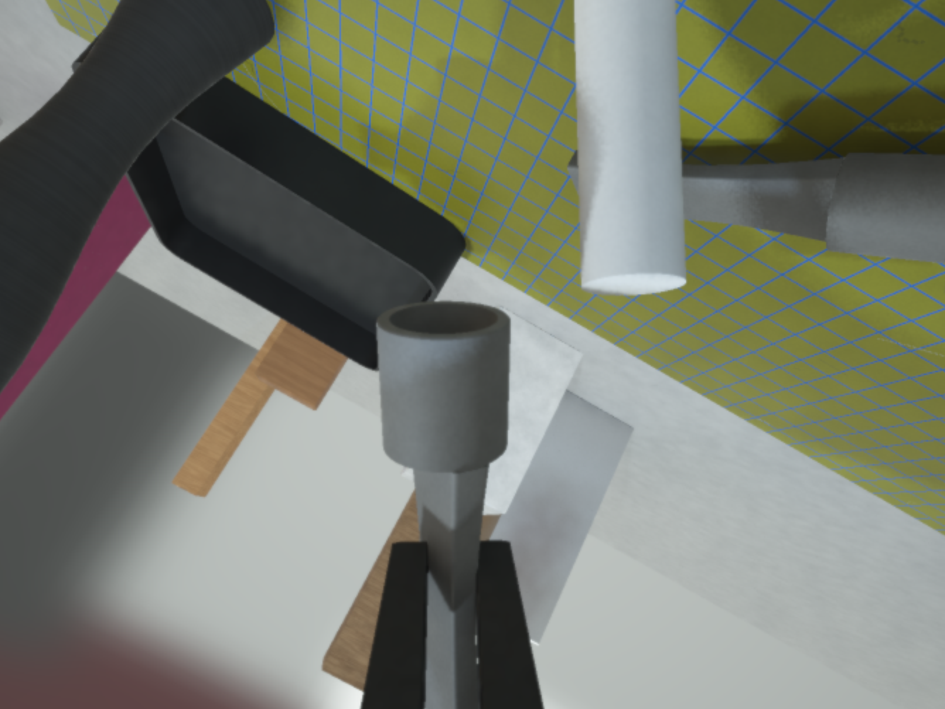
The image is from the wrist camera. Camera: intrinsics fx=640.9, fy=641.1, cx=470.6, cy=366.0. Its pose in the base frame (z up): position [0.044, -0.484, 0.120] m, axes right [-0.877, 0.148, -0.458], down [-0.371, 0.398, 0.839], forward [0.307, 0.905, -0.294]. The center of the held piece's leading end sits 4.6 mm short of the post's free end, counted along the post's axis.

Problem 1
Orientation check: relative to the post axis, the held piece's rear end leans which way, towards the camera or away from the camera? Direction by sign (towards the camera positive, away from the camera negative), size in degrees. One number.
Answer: -25
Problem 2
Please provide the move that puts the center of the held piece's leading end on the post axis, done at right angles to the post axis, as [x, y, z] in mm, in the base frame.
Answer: [-26.3, 3.0, -13.6]
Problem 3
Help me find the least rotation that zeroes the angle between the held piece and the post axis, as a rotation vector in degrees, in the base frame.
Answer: [22, -4, 12]
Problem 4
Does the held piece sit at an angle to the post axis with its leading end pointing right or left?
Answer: Right
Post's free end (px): (632, 285)
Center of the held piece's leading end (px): (443, 317)
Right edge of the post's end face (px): (685, 283)
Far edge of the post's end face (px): (626, 295)
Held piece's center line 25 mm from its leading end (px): (445, 457)
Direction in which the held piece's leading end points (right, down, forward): [0.00, -0.94, -0.35]
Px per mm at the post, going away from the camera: 1.6
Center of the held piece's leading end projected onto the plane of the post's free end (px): (443, 289)
